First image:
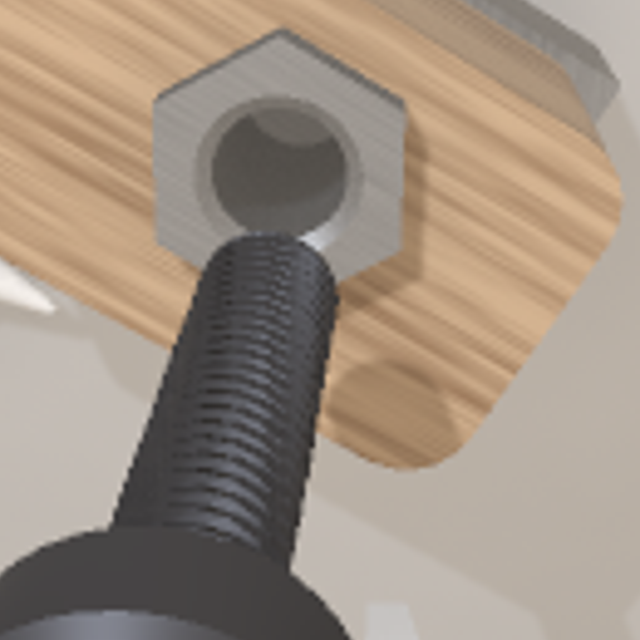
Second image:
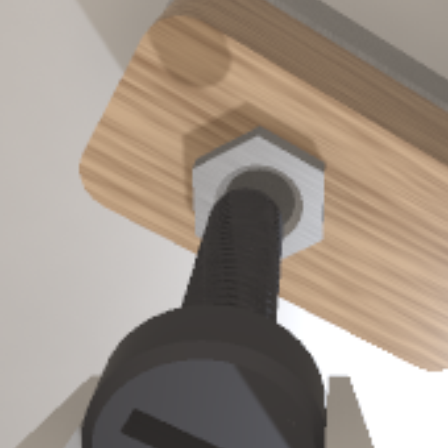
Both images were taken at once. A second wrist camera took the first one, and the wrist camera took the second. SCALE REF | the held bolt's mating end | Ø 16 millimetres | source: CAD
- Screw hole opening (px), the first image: (278, 179)
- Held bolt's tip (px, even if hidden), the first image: (269, 291)
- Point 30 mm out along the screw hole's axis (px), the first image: (258, 261)
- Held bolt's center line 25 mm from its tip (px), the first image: (239, 405)
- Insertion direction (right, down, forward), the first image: [0.00, -0.36, 0.93]
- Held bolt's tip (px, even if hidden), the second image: (246, 221)
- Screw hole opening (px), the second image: (258, 205)
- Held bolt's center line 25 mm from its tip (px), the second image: (237, 272)
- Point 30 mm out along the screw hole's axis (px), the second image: (245, 269)
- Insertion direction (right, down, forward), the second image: [0.00, -0.45, 0.89]
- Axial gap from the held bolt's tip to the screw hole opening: 21 mm
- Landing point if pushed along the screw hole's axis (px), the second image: (256, 179)
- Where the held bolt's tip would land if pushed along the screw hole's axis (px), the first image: (282, 230)
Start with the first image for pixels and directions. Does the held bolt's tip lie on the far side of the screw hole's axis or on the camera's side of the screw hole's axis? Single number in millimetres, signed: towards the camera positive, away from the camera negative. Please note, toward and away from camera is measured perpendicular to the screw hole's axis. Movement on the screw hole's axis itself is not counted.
-6
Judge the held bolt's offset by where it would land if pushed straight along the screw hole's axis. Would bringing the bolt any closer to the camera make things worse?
No
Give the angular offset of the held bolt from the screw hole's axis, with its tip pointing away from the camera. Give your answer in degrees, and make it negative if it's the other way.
-6
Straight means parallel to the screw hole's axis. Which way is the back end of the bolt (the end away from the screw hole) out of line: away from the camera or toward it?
Away from the camera
